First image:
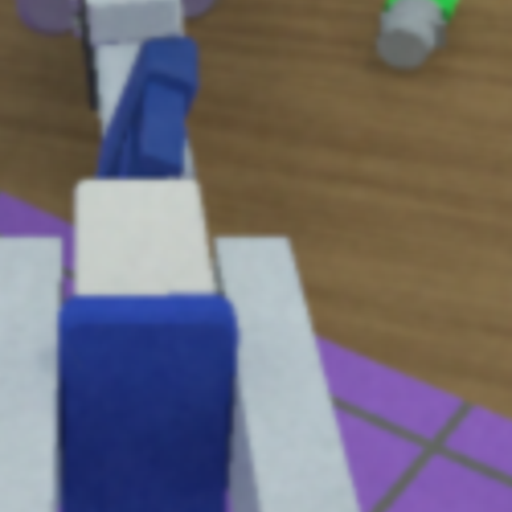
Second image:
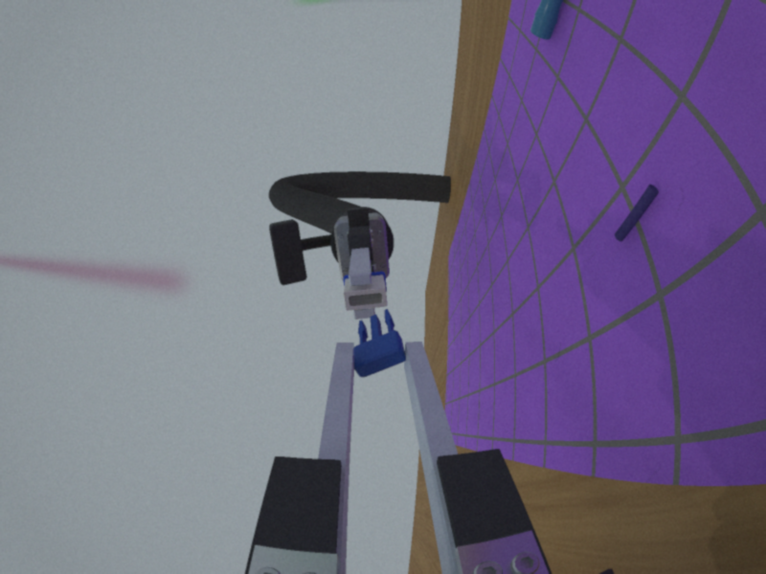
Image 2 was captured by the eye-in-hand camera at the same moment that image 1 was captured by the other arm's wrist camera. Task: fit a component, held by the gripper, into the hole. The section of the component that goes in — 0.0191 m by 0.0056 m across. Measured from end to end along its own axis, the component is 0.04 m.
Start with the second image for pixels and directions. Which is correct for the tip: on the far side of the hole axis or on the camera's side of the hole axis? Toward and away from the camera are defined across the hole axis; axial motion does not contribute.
Far side

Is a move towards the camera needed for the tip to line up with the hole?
Yes

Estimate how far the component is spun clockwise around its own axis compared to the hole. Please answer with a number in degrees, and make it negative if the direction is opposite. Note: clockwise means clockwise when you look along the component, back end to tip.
-20

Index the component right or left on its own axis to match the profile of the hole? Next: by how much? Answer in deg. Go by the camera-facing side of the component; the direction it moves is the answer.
20 degrees right

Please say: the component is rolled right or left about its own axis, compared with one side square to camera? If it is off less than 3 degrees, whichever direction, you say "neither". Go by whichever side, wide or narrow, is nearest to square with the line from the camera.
Left

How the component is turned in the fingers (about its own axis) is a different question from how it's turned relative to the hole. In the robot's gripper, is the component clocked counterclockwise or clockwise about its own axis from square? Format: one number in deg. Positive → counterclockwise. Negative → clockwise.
25

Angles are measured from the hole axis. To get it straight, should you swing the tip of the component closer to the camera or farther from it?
farther

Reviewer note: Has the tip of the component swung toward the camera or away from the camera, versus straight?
The tip has swung 4° toward the camera.

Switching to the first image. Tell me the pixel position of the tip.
[139, 216]

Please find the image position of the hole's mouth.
[135, 285]

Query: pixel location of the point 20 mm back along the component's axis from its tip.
[145, 149]

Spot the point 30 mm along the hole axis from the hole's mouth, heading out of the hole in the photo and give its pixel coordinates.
[128, 164]

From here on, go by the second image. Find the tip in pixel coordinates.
[375, 318]

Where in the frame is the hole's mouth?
[365, 299]

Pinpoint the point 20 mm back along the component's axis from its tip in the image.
[377, 339]

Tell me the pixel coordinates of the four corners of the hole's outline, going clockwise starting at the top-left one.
[348, 296], [381, 292], [382, 303], [349, 306]

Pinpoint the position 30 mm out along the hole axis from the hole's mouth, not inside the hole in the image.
[366, 322]

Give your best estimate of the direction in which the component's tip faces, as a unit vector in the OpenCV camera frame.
[-0.06, -0.41, 0.91]

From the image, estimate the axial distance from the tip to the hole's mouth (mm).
24.7

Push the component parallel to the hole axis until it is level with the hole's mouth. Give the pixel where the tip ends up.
[373, 300]

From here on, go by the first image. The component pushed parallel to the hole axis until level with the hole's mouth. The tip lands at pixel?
[147, 322]

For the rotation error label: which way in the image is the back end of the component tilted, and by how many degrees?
Right, 4°
